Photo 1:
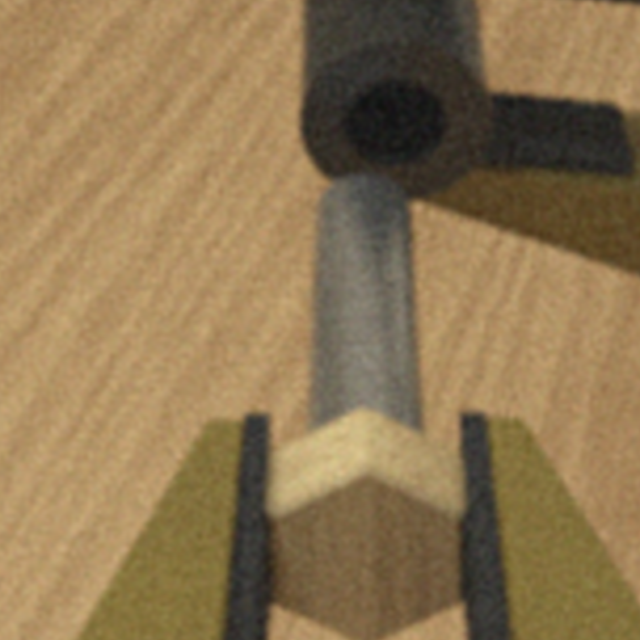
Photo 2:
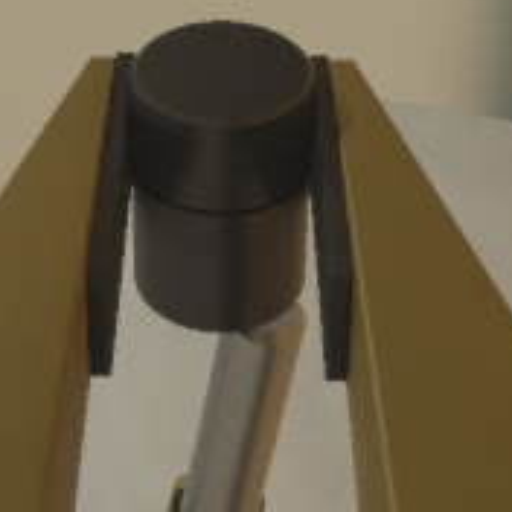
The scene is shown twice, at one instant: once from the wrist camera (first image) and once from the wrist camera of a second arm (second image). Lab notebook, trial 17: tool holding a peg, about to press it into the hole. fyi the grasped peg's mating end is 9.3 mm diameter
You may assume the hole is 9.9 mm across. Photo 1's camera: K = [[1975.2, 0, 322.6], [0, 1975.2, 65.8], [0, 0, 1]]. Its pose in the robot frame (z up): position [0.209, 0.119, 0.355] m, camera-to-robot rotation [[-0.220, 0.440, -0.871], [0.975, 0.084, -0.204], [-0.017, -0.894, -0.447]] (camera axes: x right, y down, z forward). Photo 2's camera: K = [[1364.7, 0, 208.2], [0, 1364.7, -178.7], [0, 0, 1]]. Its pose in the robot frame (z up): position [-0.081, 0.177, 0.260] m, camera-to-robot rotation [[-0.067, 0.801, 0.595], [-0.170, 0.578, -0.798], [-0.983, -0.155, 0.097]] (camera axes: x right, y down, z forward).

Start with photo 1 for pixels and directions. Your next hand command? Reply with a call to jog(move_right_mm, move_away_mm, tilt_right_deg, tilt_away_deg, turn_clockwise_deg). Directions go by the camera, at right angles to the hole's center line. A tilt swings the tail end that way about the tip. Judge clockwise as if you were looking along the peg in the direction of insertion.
jog(3.4, -4.9, 0, 9, 0)
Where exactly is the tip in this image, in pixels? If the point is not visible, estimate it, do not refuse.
[363, 213]
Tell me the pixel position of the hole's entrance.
[395, 124]
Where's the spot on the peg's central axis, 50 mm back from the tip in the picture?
[366, 541]
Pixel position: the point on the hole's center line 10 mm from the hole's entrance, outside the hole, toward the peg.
[398, 185]
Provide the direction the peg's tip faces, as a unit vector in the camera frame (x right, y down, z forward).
[0.01, -0.39, 0.92]
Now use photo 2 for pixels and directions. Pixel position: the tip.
[267, 306]
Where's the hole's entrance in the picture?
[219, 269]
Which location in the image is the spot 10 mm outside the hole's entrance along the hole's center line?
[218, 340]
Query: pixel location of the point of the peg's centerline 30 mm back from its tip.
[223, 491]
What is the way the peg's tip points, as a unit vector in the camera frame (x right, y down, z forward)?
[0.16, -0.89, -0.42]
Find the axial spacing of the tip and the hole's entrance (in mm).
7.5 mm
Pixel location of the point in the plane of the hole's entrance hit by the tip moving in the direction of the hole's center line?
[269, 254]
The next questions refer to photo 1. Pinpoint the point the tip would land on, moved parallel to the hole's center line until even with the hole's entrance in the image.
[362, 167]
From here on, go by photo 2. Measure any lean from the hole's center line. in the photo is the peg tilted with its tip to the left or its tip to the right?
right
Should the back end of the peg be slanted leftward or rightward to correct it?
It should be slanted rightward.
